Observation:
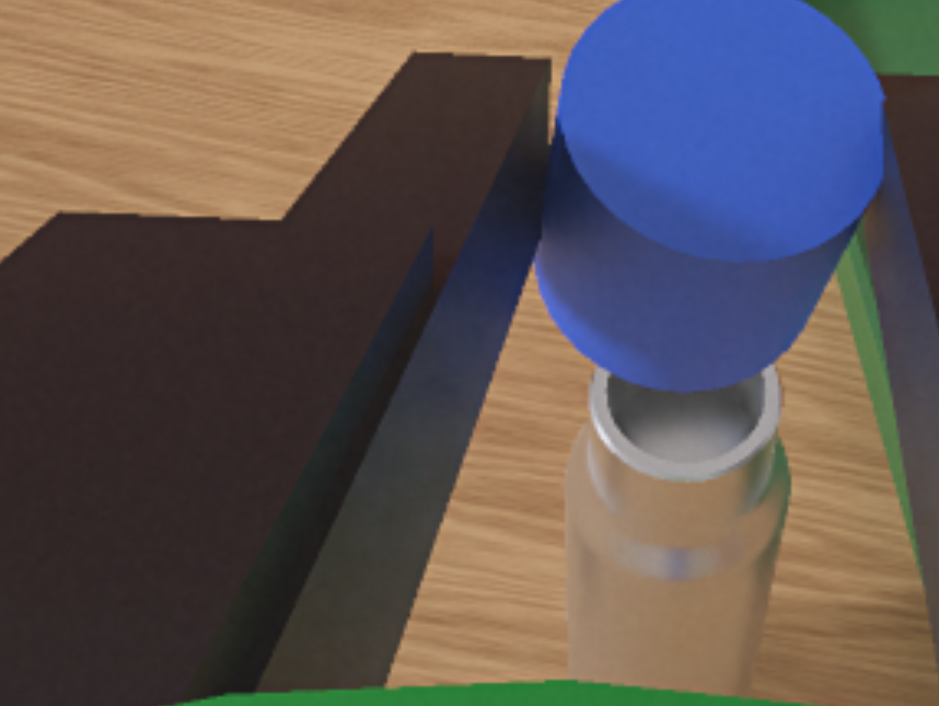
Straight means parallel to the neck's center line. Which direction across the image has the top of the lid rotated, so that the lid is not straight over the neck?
Right
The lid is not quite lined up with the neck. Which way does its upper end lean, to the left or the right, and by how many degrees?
To the right, 7°
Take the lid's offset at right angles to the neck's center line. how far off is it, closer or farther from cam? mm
closer, 10.4 mm
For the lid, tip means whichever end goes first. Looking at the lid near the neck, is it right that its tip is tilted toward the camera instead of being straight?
No
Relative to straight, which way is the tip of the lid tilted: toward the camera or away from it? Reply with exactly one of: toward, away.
away
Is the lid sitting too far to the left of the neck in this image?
Yes
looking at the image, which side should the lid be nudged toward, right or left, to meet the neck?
right
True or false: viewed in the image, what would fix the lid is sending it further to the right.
True
